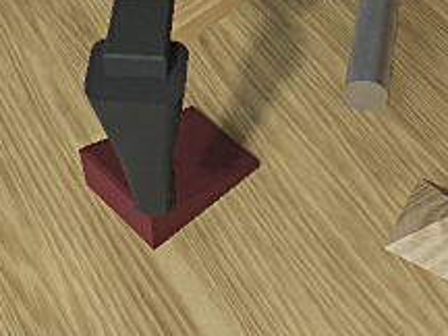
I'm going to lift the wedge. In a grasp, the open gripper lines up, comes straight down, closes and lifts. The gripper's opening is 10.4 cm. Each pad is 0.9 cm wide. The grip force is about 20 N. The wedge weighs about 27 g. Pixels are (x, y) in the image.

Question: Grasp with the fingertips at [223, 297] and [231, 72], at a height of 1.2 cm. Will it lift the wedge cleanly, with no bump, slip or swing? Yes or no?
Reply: No
